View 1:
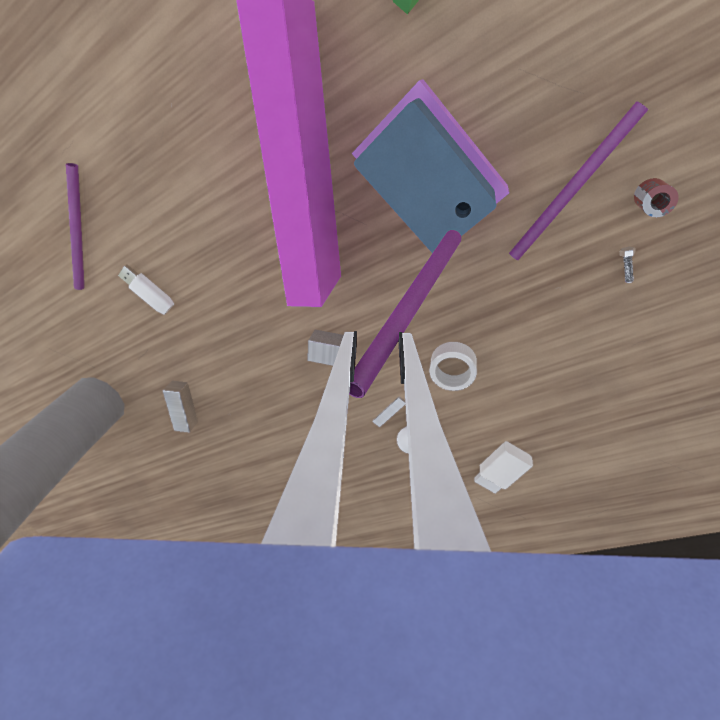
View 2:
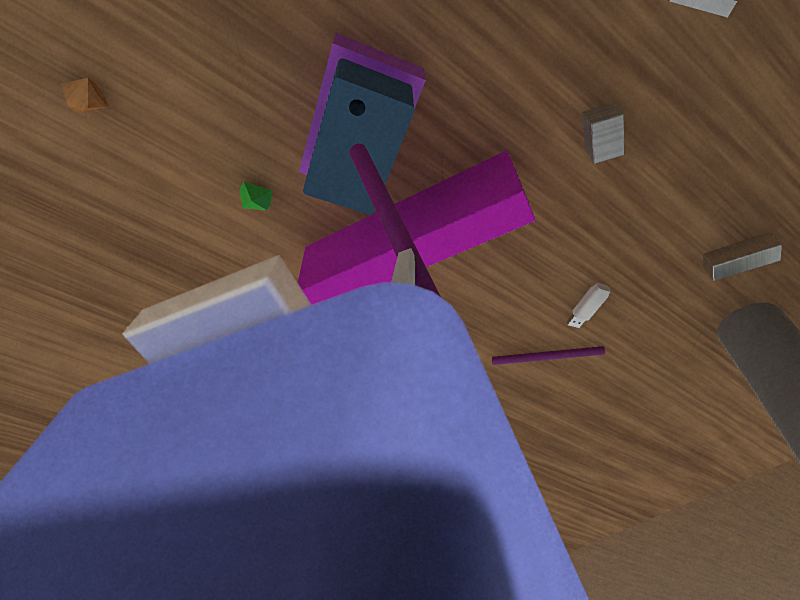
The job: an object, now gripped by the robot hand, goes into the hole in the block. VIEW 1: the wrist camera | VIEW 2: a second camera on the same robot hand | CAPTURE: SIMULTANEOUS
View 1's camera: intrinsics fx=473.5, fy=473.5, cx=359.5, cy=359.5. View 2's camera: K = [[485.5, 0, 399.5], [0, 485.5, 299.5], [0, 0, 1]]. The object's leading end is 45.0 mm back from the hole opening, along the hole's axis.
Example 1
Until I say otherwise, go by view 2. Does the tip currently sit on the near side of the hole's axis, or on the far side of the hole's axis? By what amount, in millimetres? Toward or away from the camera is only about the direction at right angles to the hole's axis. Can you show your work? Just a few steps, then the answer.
View 2: tip at (358,151), hole at (357,107)
View 1: tip at (453,237), hole at (462,210)
Let g be the gap along the axis, d the offset away from view 2's camera, and s the offset to the right in view 2
s ≈ 2.8 mm
In view 2 it looks 18.0 mm out along the axis: 0.36 g + 0.93 d - 0.01 s = 18.0
In view 1 it looks 12.4 mm out along the axis: 0.25 g - 0.55 d + 0.8 s = 12.4
Solving: g = 45.0 mm, d = 2.0 mm
=> Far side, 2.0 mm
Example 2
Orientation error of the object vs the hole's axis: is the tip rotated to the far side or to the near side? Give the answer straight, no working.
Near side
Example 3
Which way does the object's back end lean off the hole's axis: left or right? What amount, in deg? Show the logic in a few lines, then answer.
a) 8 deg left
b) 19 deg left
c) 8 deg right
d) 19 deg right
Tip at (358,151)
50 mm back along its center line: (392,223)
If it were straight, that would be at (351,212)
The difference has a component of 42.8 px right
At about 2.65 px/mm, that's 42.8 / 2.65 = 16.2 mm
Its back end leans asin(16.2 / 50) = 19° that way, so its tip points left
=> d
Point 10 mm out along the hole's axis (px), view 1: (462,215)
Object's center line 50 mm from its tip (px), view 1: (413,298)
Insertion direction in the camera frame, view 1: [0.21, -0.52, 0.83]
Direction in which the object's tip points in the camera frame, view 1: [0.44, -0.65, 0.62]
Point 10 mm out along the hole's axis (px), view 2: (356,115)
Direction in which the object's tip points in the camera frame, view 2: [-0.32, -0.74, 0.60]
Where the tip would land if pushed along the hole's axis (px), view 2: (362,112)
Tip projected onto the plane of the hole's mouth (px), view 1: (456,212)
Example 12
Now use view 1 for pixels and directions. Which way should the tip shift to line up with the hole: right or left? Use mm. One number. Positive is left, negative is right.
-3.1
